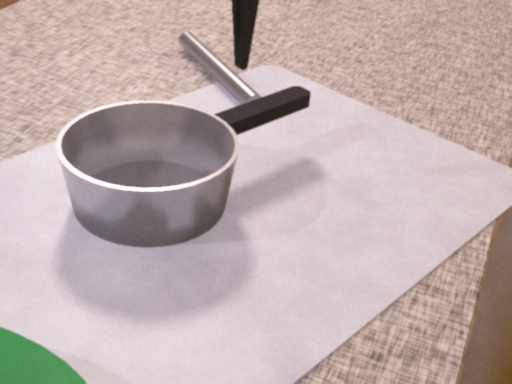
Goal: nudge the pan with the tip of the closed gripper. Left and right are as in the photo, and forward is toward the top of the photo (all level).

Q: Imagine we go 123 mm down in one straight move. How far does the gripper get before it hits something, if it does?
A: About 67 mm
